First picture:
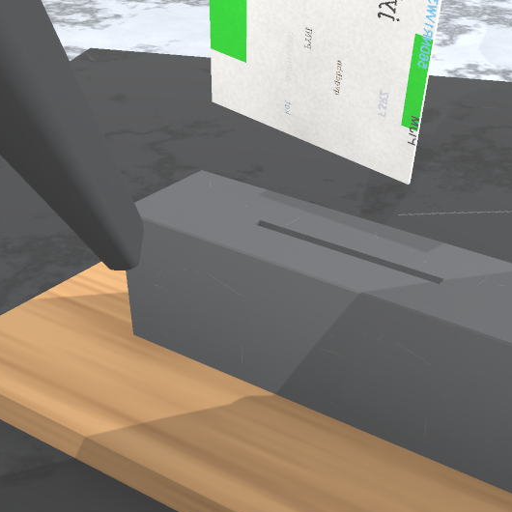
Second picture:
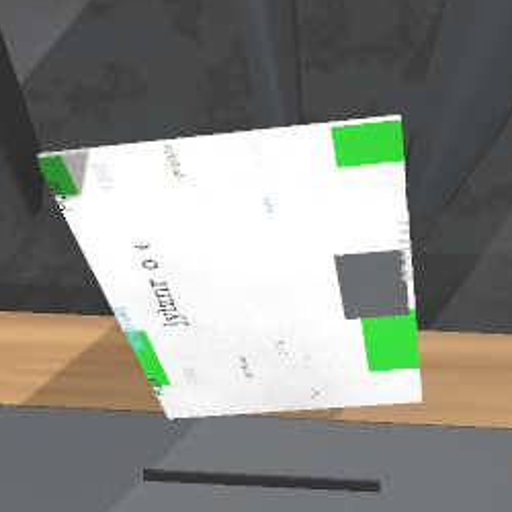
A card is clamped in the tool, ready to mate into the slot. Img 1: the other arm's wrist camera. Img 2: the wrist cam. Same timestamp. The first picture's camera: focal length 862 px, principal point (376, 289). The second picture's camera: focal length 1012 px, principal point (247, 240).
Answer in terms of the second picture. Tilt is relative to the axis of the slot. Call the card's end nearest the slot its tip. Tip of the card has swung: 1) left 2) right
2
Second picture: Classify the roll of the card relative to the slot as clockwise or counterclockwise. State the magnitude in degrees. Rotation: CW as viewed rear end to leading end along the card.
counterclockwise, 2.8°
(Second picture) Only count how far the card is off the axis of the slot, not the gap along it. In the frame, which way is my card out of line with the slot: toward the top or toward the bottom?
top
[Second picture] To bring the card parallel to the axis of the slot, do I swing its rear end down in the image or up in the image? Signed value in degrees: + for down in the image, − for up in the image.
10.3
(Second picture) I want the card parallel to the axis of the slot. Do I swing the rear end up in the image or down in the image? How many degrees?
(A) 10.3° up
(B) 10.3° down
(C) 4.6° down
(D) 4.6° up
B
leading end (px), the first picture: (307, 141)
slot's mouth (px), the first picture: (344, 250)
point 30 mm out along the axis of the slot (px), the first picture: (347, 139)
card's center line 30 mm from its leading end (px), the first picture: (315, 23)
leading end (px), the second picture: (293, 408)
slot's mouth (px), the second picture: (261, 480)
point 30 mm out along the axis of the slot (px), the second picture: (263, 447)
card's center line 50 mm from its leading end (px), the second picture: (254, 276)
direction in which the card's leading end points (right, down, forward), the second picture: [0.17, 0.59, 0.79]
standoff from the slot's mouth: 30.8 mm
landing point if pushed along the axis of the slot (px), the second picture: (287, 446)
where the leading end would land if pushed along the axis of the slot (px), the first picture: (307, 256)
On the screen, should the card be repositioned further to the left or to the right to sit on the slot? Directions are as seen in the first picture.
It should be repositioned further to the right.
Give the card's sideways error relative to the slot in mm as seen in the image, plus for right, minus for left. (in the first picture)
-9.5 mm
